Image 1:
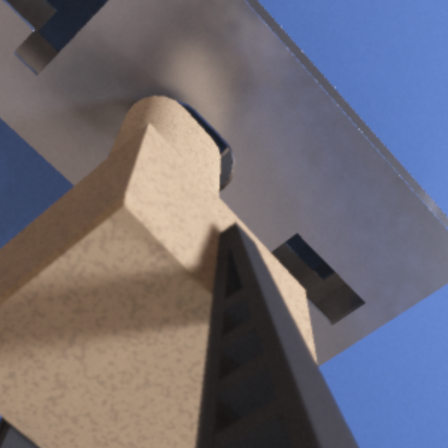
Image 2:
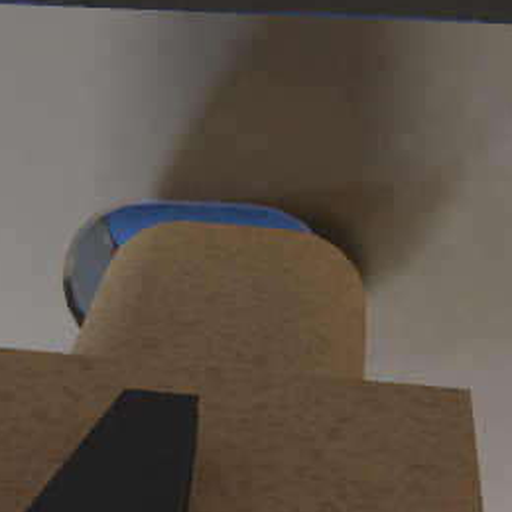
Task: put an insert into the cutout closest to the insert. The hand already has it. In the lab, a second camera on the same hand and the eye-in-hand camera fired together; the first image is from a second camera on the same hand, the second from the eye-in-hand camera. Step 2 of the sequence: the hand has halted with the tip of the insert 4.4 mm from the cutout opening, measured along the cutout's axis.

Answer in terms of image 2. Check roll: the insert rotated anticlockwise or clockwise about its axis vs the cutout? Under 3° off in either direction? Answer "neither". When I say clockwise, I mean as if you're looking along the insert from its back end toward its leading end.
neither
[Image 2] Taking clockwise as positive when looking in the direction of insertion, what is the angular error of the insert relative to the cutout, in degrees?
2°
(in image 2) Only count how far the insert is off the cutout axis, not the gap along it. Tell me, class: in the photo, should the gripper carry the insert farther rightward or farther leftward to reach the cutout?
It should carry it farther leftward.
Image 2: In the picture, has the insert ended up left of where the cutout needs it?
No
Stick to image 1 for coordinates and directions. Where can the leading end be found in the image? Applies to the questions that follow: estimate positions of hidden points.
(172, 143)
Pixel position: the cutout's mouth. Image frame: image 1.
(184, 150)
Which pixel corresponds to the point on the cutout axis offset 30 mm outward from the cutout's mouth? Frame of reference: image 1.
(178, 188)
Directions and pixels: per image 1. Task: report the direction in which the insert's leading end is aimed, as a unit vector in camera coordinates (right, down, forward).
[0.08, -0.47, 0.88]
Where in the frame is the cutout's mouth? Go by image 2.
(198, 286)
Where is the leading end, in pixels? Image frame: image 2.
(235, 300)
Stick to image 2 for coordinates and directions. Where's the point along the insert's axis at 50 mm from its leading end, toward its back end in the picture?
(197, 466)
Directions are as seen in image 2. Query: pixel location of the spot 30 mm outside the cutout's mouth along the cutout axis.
(173, 373)
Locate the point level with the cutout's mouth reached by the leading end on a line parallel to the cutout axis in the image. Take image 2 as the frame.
(237, 289)
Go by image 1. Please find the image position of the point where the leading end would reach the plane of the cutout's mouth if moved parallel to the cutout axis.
(173, 138)
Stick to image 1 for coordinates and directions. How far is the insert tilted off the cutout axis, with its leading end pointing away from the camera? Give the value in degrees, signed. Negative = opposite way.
0
